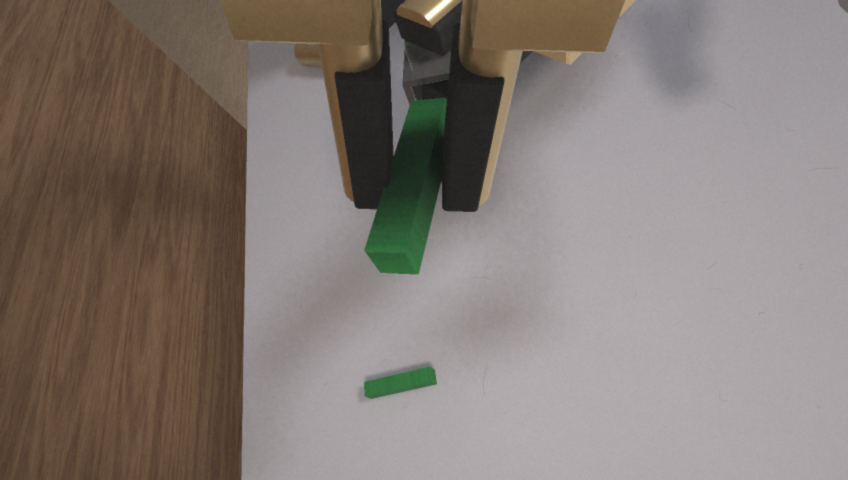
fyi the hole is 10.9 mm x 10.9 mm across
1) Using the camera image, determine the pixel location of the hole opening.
[434, 98]
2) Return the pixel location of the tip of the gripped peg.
[433, 112]
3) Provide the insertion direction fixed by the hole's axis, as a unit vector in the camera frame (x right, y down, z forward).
[0.01, -0.85, 0.53]
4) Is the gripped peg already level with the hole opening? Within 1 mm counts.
no
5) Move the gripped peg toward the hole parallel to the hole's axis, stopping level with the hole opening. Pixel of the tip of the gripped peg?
[433, 93]
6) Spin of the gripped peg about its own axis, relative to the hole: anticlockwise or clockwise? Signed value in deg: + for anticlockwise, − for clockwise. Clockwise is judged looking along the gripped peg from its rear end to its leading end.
+2.2
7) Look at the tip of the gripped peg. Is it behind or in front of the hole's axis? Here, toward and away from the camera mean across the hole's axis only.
in front
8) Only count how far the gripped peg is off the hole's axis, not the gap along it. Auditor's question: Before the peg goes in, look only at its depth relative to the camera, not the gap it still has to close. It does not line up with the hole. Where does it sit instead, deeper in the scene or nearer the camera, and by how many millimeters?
Nearer the camera, 1.8 mm
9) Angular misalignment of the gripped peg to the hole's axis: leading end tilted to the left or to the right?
right
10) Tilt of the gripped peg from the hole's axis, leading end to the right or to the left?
right
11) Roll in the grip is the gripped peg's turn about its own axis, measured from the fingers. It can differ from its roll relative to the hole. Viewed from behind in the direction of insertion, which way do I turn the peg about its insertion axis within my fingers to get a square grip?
Clockwise
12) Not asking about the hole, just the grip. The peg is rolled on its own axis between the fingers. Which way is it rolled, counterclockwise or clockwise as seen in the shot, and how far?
Counterclockwise, 18.5°
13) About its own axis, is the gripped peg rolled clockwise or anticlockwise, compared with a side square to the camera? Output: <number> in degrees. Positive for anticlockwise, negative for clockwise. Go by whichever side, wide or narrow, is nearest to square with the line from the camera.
+27.3
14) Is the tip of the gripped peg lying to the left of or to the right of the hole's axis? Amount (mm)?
0.4 mm left
